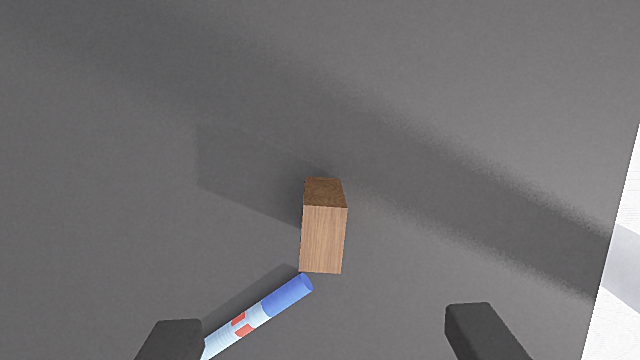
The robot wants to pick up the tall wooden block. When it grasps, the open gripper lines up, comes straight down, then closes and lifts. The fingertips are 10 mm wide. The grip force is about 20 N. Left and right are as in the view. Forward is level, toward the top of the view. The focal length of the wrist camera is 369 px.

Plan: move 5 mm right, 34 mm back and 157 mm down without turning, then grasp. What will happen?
It's held firmly, and lifts cleanly.

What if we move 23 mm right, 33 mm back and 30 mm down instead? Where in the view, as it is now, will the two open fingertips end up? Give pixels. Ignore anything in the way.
(296, 350) and (468, 340)

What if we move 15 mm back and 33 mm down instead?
(233, 304) and (408, 294)
